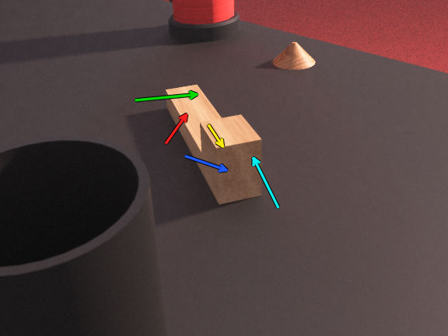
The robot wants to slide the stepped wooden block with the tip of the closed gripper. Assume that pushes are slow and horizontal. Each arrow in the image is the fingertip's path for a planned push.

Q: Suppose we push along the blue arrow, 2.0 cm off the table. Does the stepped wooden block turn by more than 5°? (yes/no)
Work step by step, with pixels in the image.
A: The push goes from (186, 156) to (226, 170).
In the image, it goes mostly right.
The center of mass is at (211, 136). Projected to the push's height, it's at (210, 128).
The push's line passes below the center of mass.
Pushing right, below the center of mass, turns it counterclockwise.
Answer: yes
